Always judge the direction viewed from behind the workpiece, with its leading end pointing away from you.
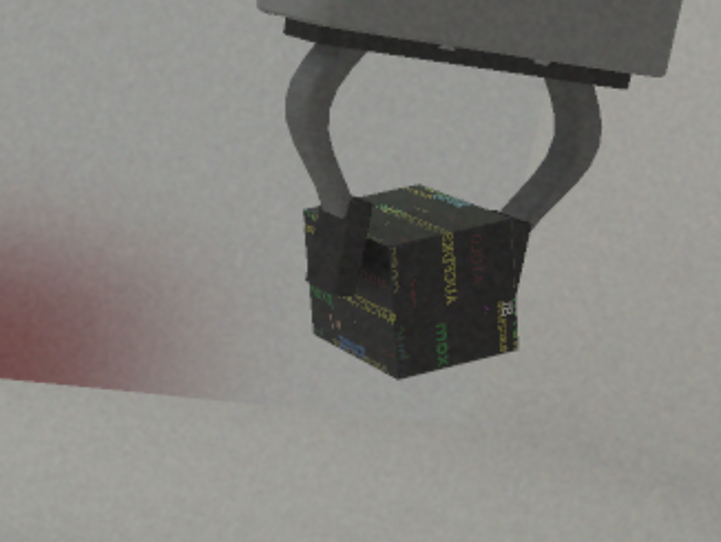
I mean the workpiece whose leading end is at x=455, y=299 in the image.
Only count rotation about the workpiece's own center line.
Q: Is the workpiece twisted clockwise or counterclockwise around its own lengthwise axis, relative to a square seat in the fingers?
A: Clockwise
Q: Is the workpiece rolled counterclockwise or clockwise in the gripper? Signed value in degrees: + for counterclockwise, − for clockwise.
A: -18
